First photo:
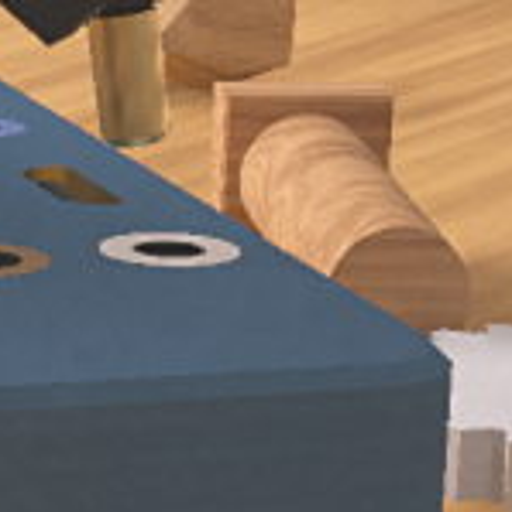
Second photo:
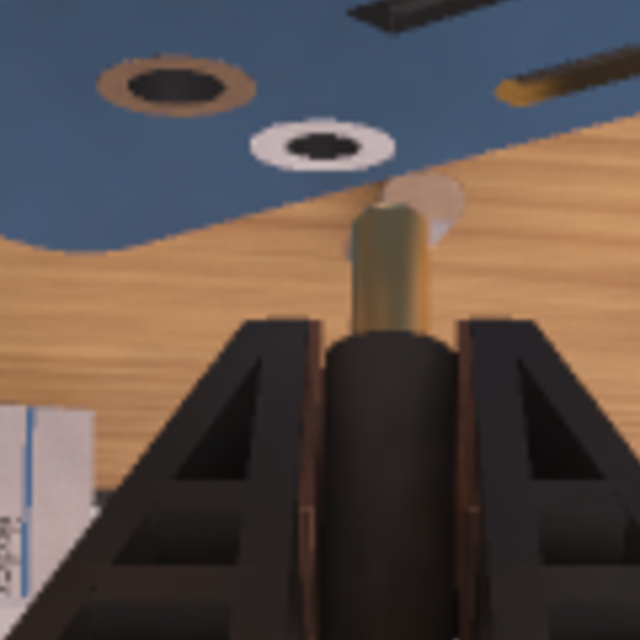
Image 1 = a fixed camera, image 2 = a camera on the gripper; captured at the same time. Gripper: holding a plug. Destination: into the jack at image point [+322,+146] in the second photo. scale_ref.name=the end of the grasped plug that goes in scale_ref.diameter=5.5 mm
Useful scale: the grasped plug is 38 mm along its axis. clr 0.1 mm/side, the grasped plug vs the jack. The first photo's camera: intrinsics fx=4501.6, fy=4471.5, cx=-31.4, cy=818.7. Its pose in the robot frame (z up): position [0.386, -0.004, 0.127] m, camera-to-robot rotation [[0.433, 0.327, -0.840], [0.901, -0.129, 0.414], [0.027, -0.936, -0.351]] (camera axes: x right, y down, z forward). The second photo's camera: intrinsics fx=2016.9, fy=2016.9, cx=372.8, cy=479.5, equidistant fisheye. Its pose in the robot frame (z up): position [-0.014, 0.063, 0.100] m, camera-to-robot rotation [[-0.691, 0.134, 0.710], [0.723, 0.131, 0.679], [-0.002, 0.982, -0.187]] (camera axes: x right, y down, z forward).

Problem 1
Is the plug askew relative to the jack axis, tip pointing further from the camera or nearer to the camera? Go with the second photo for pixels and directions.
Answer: Further
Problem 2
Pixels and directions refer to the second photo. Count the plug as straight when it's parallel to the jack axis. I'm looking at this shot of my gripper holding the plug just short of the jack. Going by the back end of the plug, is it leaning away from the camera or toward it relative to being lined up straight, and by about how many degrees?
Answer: Toward the camera, 10°
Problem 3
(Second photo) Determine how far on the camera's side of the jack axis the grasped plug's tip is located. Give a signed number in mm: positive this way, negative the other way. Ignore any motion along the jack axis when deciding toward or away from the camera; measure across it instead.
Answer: +4.6
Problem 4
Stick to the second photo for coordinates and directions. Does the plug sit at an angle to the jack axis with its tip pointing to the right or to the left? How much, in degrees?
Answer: 1 deg right
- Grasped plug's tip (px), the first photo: (137, 143)
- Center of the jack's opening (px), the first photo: (169, 249)
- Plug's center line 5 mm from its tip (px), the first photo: (129, 78)
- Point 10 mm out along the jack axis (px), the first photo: (175, 120)
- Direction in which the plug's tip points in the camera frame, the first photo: [0.13, 0.95, 0.30]
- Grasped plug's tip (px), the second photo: (391, 215)
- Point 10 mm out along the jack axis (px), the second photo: (321, 276)
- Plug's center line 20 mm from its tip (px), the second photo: (389, 480)
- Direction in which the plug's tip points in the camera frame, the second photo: [0.01, -0.94, 0.35]
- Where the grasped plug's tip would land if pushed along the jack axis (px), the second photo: (391, 125)
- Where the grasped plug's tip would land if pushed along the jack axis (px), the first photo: (134, 230)
